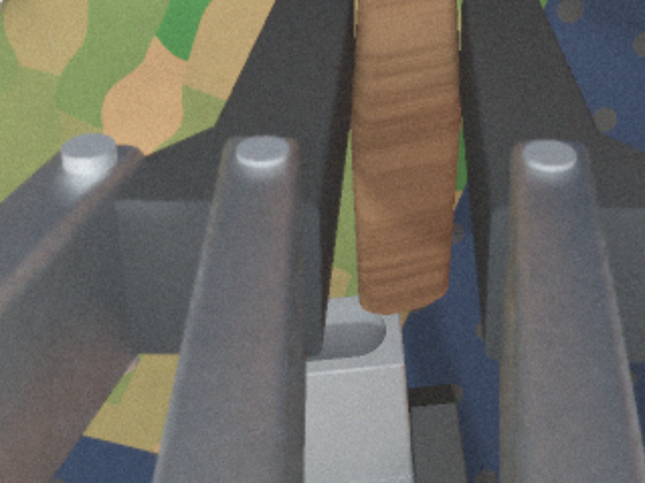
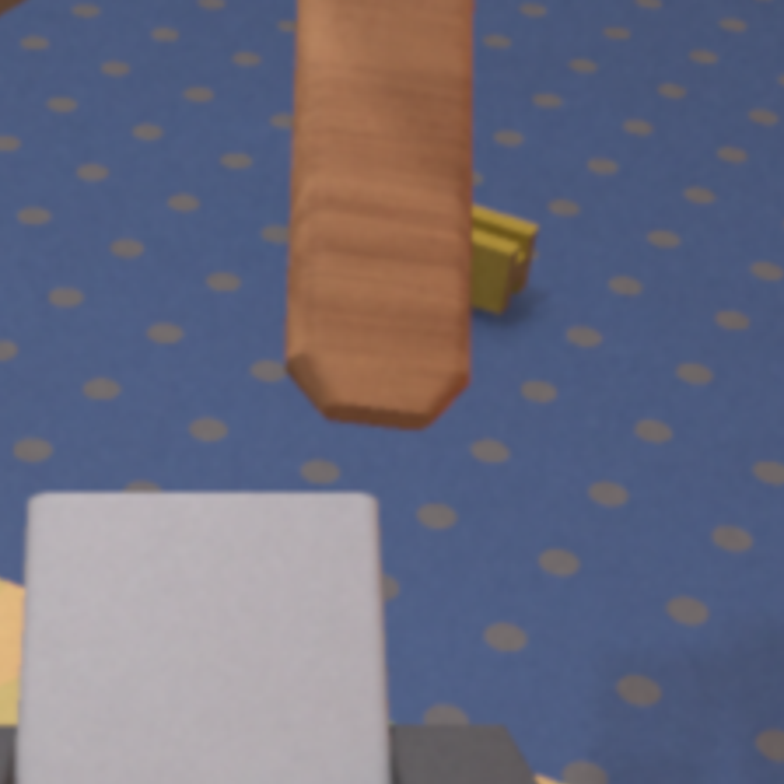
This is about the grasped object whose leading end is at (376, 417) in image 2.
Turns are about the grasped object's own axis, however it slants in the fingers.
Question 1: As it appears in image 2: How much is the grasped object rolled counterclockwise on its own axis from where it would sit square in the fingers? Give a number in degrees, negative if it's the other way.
-16
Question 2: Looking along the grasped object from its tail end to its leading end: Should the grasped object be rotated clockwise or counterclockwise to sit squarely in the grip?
clockwise
